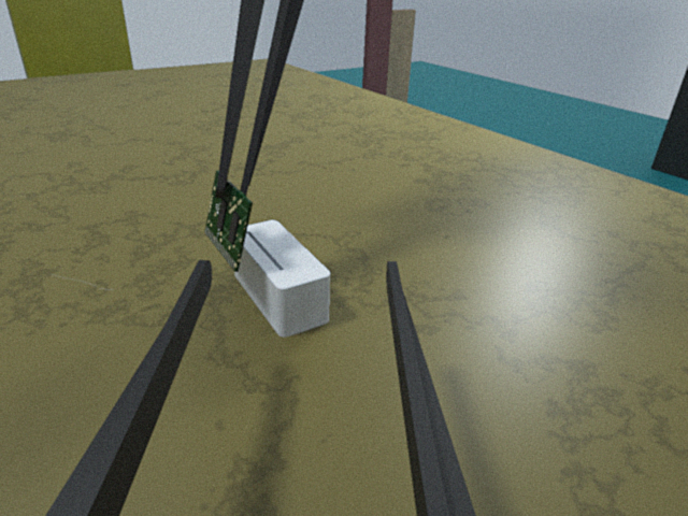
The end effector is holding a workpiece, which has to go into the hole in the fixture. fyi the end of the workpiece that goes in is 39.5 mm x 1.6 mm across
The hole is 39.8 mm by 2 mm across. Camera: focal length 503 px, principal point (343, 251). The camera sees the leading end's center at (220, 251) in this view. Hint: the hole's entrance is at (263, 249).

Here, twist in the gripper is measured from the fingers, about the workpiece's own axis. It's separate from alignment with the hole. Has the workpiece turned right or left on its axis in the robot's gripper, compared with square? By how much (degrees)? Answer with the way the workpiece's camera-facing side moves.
Right, 26 degrees
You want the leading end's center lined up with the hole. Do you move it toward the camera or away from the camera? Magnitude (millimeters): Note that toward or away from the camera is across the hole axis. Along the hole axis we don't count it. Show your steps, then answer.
Leading end at (220, 251), hole at (263, 249)
Gap along the axis ≈ 3.0 mm
Pushed straight in, it lands at (220, 257)
Its miss has a component of 4.4 px toward the camera
Scale that way ≈ 1.12 px/mm
Offset = 4.4 / 1.12 = 3.9 mm
So: Away, 3.9 mm
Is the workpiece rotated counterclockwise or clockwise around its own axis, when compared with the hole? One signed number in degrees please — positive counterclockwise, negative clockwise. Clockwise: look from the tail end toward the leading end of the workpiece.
0
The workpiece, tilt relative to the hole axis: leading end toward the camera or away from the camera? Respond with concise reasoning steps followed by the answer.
If it were straight, the workpiece would be seen about 60° from end-on
It's seen about 66° from end-on
Its tail end leans 66 - 60 = 6° away from the camera, so its leading end points toward the camera
So: Toward
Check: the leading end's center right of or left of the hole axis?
Left
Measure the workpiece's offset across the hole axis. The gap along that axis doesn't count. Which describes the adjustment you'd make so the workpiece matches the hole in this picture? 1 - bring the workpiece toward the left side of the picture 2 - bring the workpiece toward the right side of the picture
2
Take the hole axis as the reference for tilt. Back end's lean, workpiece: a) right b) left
a
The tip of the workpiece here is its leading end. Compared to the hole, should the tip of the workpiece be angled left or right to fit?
Right.
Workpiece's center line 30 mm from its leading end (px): (232, 187)
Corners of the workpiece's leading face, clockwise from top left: (204, 233), (207, 233), (238, 272), (234, 272)
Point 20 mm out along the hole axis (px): (261, 210)
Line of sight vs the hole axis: 60 degrees
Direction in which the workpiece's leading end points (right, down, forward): [-0.26, 0.90, 0.35]
